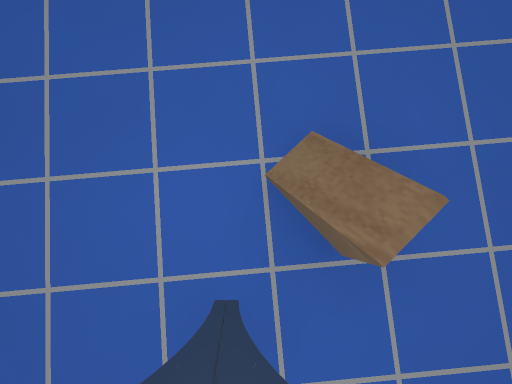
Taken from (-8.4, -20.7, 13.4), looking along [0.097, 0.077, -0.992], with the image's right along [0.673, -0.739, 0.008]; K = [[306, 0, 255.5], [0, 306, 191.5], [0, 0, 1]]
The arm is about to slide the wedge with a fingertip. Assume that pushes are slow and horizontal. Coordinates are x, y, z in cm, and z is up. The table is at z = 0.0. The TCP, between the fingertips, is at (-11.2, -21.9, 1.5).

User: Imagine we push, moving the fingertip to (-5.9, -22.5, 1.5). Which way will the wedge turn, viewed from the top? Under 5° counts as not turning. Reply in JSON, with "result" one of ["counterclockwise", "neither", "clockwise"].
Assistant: {"result": "neither"}
